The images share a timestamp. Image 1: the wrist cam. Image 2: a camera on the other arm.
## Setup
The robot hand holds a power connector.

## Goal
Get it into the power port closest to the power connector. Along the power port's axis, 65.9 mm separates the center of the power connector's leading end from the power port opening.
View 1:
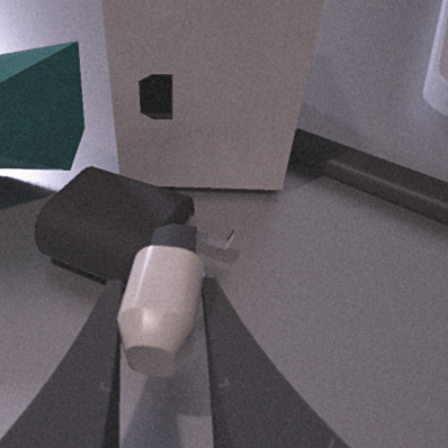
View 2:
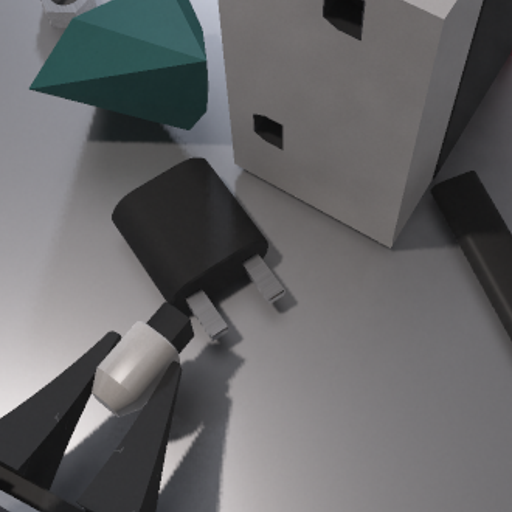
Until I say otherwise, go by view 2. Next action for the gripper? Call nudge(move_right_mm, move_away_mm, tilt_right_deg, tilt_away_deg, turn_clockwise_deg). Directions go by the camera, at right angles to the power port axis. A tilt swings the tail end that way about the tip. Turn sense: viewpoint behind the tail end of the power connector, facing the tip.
nudge(-11.0, -2.5, 6, -2, 0)

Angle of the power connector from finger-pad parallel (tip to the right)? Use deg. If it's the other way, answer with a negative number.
11

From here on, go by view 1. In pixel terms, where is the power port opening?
(156, 97)

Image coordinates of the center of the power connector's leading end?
(175, 246)

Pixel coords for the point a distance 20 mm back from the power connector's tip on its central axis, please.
(161, 310)

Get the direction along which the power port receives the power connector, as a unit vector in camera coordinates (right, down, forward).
[0.06, -0.73, 0.68]

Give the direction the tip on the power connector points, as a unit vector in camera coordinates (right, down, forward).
[0.16, -0.72, 0.67]

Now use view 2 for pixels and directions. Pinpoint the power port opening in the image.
(268, 130)

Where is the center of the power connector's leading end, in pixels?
(179, 317)

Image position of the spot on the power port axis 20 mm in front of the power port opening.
(234, 177)

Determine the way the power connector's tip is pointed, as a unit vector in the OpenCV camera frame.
[0.61, -0.70, 0.38]

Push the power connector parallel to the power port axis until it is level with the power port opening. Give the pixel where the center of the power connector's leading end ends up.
(294, 152)

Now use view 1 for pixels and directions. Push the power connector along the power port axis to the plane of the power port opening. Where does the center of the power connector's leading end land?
(184, 113)
